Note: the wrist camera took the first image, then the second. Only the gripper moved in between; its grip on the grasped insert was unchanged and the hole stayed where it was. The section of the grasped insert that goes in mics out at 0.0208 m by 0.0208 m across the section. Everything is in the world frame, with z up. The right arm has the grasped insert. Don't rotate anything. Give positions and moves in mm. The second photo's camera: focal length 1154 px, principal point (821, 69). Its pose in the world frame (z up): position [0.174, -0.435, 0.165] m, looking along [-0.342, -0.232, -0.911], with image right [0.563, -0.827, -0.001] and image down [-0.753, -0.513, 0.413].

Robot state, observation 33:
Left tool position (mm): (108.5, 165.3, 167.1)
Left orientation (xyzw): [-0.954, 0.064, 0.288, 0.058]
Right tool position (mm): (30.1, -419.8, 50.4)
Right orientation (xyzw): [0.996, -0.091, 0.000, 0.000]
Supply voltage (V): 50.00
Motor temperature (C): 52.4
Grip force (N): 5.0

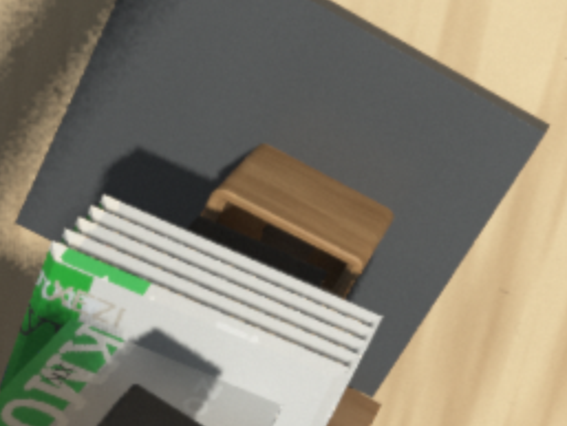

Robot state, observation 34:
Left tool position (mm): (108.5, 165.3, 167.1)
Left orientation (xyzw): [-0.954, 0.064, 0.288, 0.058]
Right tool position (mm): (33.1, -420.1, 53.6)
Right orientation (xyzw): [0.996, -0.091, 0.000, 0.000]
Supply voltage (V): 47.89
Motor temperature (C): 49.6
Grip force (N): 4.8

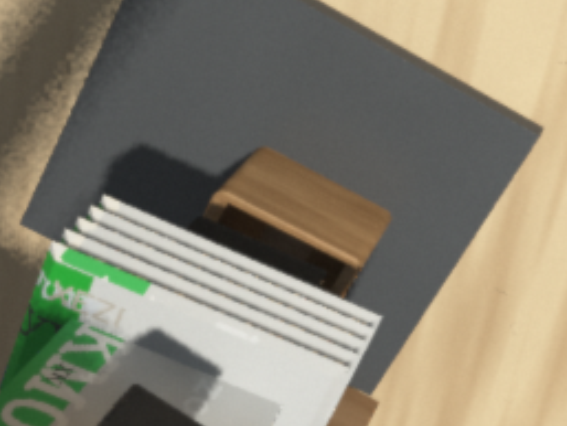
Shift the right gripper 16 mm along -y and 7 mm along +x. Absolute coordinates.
(40.1, -436.1, 53.6)

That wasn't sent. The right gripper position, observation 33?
(30.1, -419.8, 50.4)

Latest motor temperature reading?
49.6 C
